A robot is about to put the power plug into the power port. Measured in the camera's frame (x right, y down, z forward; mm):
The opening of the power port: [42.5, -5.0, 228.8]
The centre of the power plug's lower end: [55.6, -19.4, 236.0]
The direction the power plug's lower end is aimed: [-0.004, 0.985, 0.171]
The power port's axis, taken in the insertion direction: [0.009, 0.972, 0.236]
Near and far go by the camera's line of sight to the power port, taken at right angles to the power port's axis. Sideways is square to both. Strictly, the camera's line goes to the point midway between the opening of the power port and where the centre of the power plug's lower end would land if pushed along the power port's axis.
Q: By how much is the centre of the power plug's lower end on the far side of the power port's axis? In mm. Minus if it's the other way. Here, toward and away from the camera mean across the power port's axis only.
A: 12.9
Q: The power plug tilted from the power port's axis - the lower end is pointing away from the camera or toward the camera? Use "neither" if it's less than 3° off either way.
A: toward
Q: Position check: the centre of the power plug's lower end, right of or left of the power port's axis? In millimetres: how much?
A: right, 10.8 mm
